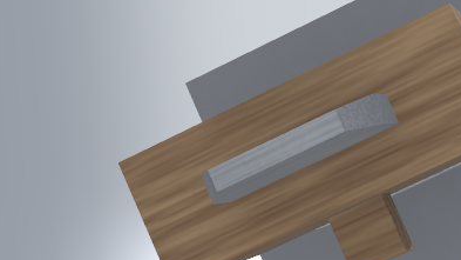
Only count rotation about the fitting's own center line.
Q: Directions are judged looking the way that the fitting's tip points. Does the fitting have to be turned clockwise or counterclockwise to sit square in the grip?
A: counterclockwise
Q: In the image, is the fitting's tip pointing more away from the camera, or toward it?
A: toward
